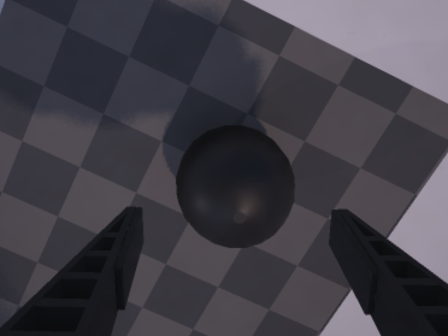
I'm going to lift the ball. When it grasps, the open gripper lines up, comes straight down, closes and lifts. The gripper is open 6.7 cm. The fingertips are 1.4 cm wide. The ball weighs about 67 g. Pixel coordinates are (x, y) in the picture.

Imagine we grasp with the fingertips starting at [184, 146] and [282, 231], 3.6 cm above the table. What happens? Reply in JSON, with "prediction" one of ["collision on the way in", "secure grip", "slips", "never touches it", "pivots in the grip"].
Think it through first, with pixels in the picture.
Way in: clear.
The fingers overlap it by 2.4 cm from their tips.
Width at the pads: 5.8 cm
Once gripped, the pads press on it about 10° from head-on.
Weight: about 67 g
Center of mass: [234, 183], 0.0 cm horizontally from the middle of where it's gripped
The pads can hold that.
Answer: {"prediction": "secure grip"}
